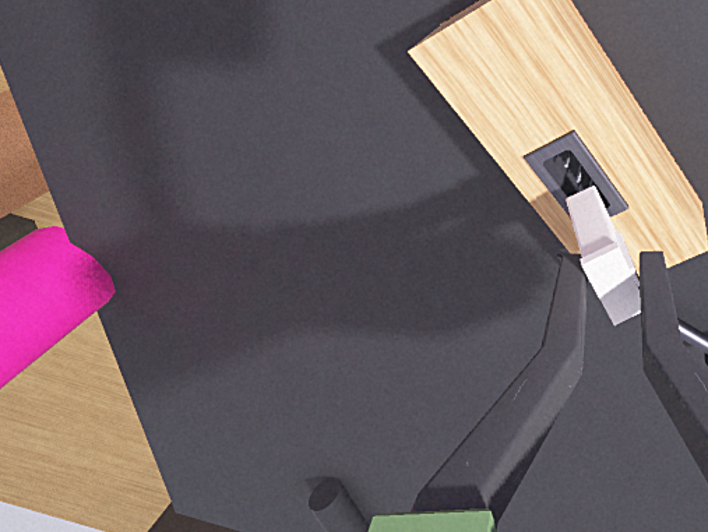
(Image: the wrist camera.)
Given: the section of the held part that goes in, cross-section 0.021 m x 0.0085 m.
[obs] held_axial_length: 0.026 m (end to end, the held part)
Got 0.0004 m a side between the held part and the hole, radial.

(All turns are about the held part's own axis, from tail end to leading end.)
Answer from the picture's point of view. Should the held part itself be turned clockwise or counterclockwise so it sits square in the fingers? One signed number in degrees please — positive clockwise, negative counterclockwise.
18.1
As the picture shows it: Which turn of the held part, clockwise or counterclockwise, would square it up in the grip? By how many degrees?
18.1 deg clockwise
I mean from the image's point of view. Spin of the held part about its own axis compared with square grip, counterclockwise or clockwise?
Counterclockwise
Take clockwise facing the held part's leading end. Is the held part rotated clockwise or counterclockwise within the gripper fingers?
Clockwise
